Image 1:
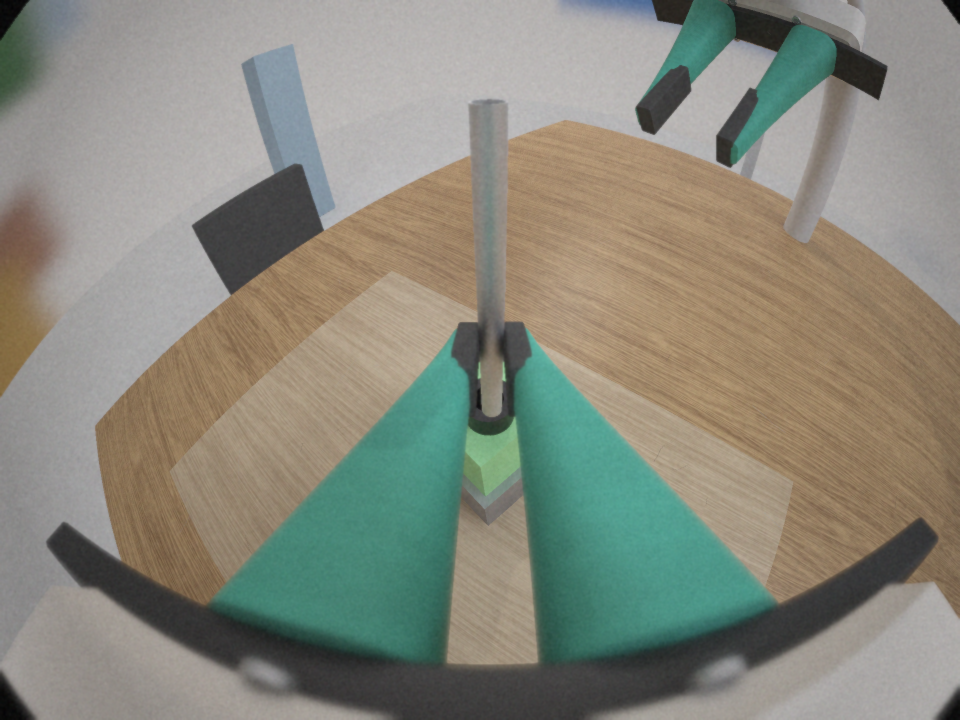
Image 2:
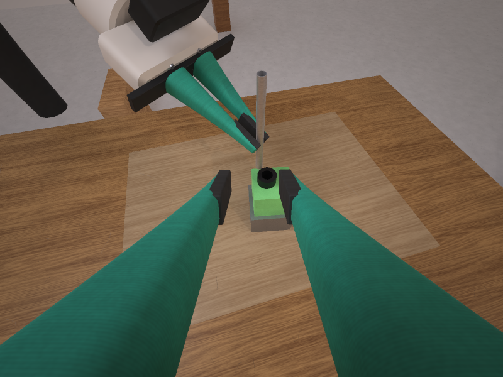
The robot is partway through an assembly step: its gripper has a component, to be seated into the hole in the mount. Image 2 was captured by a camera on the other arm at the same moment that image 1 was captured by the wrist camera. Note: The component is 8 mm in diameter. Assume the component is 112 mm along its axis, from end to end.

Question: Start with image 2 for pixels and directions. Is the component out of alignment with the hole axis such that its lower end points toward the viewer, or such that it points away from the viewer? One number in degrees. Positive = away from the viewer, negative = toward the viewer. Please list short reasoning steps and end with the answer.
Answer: Lower end at [259, 166]
50 mm back along its center line: [259, 135]
If it were straight, that would be at [259, 134]
The difference has a component of 1.4 px toward the viewer
At about 0.71 px/mm, that's 1.4 / 0.71 = 2.0 mm
Its tail end leans asin(2.0 / 50) = 2° that way, so its lower end points away from the viewer
So: 2
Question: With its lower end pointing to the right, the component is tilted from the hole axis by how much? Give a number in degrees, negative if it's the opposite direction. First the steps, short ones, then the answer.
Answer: Lower end at [259, 166]
50 mm back along its center line: [259, 135]
If it were straight, that would be at [259, 134]
The difference has a component of 0.2 px to the right
At about 1.02 px/mm, that's 0.2 / 1.02 = 0.2 mm
Its tail end leans asin(0.2 / 50) = 0° that way
So: 0
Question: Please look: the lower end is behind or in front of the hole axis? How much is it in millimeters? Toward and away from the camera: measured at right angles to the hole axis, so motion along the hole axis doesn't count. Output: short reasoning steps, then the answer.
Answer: Image 2: lower end at [259, 166], hole at [267, 174]
Image 1: lower end at [491, 408], hole at [488, 398]
Let g be the gap along the axis, d the offset away from image 2's camera, and s the offset to the right in image 2
s ≈ -10.1 mm
In image 2 it looks 9.2 mm out along the axis: 0.6 g + 0.8 d + 0.03 s = 9.2
In image 1 it looks -4.3 mm out along the axis: 0.53 g - 0.43 d + 0.73 s = -4.3
Solving: g = 9.6 mm, d = 4.7 mm
So: behind, 4.7 mm
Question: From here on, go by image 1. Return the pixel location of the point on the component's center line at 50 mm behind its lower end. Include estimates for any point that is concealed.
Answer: [491, 318]
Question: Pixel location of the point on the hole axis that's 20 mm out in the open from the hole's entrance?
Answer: [486, 371]
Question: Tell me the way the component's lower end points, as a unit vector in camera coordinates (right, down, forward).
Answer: [0.02, 0.65, 0.76]
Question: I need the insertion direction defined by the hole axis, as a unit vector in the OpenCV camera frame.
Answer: [0.05, 0.63, 0.77]
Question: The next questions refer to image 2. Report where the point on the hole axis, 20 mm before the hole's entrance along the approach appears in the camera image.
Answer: [267, 164]
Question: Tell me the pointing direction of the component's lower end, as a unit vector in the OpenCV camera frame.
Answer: [0.01, 0.51, 0.86]
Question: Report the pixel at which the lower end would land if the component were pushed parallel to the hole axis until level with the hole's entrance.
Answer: [258, 171]
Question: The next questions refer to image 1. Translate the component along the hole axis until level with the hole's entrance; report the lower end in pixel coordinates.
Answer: [492, 419]
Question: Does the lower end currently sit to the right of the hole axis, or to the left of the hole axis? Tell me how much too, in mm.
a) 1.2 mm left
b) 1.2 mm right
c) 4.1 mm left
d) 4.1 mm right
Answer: b
